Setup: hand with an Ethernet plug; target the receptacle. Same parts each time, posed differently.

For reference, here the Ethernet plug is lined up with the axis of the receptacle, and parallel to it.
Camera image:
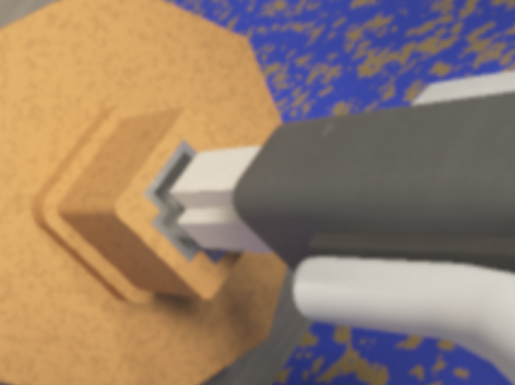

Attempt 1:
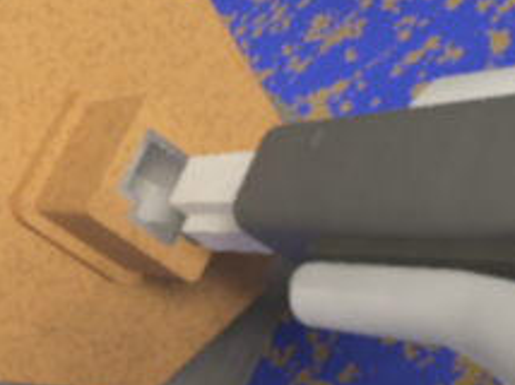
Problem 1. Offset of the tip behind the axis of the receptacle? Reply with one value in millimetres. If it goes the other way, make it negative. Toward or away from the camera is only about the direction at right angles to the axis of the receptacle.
+3.8

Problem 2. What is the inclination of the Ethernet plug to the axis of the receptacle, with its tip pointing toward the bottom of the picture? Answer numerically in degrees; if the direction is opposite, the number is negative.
+2

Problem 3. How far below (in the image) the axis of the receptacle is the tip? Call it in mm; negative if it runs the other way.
+1.8
